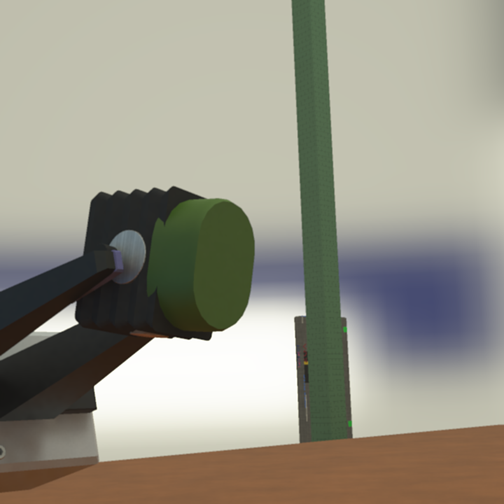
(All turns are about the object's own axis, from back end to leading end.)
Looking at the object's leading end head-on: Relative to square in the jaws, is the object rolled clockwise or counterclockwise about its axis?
Clockwise

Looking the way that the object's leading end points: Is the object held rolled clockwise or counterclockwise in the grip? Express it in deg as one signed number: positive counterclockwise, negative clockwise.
6.6
